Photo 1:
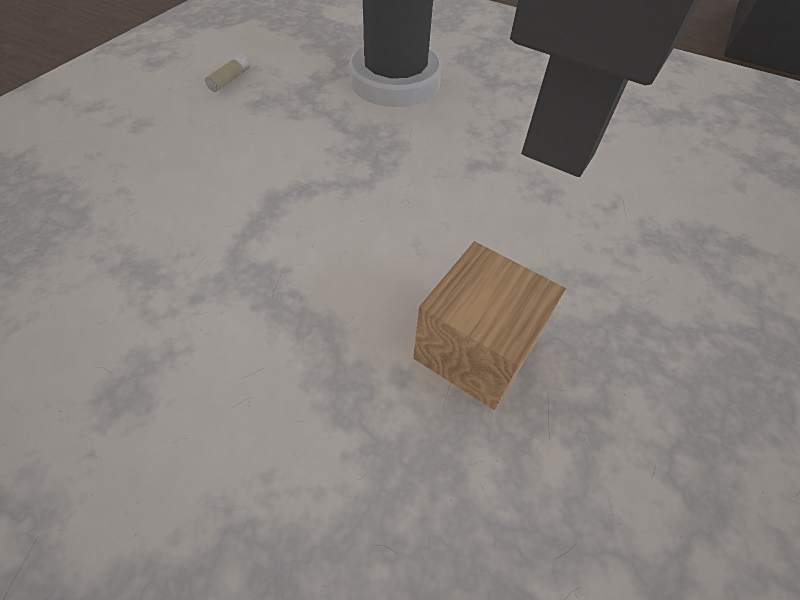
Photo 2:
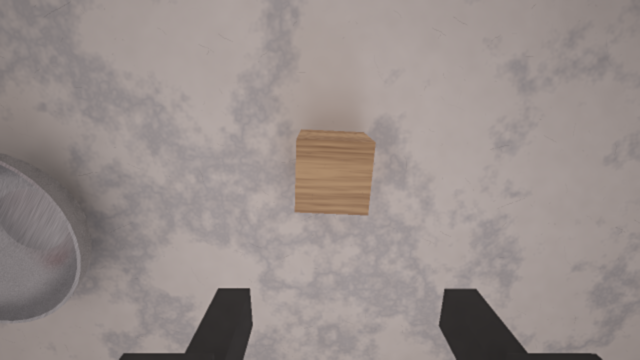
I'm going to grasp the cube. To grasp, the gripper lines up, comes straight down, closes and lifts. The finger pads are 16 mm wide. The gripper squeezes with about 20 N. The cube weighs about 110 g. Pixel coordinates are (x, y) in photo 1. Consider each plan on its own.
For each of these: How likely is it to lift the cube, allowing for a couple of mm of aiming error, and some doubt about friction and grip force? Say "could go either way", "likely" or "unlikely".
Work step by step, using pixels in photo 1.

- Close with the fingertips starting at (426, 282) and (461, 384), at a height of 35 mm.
Way in: clear.
The fingers overlap it by 21 mm from their tips.
They meet a corner or a slope.
That's too steep for friction to hold.
Answer: unlikely

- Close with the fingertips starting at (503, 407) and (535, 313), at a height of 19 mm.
Way in: clear.
The fingers overlap it by 37 mm from their tips.
Width at the pads: 57 mm
Once gripped, the pads press on it about 5° from head-on.
Weight: about 110 g
Center of mass: (484, 325), 26 mm horizontally from the middle of where it's gripped
The pads can hold that.
Answer: likely

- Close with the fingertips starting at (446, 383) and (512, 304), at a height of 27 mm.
Way in: a finger hits the cube at (514, 267).
Answer: unlikely
